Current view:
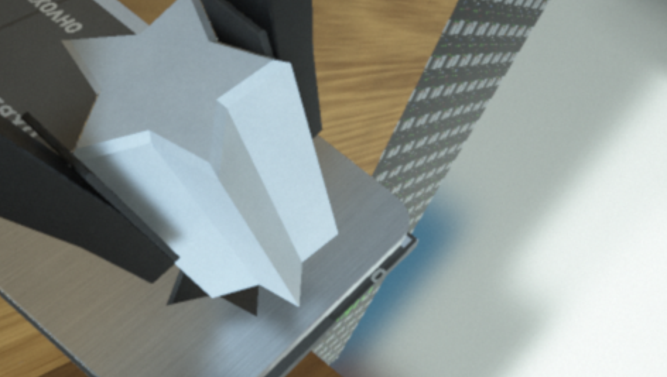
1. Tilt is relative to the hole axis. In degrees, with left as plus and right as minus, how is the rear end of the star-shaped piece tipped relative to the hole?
+13°
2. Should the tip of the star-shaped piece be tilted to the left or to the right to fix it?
The tip should be tilted to the left.
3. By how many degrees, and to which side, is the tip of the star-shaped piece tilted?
13° to the right
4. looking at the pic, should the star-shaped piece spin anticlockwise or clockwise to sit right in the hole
anticlockwise
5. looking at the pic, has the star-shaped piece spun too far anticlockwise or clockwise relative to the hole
clockwise
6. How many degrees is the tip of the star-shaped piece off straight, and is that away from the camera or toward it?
7°, away from the camera
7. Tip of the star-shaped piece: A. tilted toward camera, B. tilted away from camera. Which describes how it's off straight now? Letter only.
B
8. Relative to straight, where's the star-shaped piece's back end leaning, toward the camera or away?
It's leaning toward the camera.
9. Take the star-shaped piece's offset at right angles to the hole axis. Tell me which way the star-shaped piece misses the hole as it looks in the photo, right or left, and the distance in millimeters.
Right, 12 millimeters
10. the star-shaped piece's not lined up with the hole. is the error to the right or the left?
to the right
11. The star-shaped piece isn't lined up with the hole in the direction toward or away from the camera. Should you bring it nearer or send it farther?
Farther
